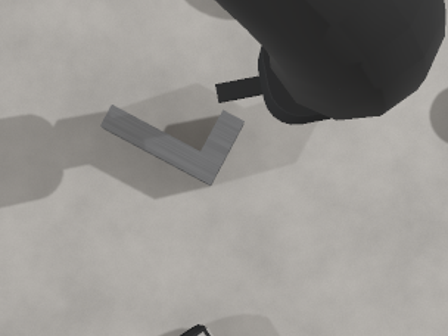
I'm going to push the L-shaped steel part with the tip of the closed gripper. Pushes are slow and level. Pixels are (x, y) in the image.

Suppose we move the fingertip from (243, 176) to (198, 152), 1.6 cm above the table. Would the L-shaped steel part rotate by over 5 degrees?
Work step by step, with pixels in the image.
In the image, it goes mostly left.
The center of mass is at (178, 144).
The push's line passes through the center of mass.
Pushing left, through the center of mass, slides it with almost no turn.
Answer: No.
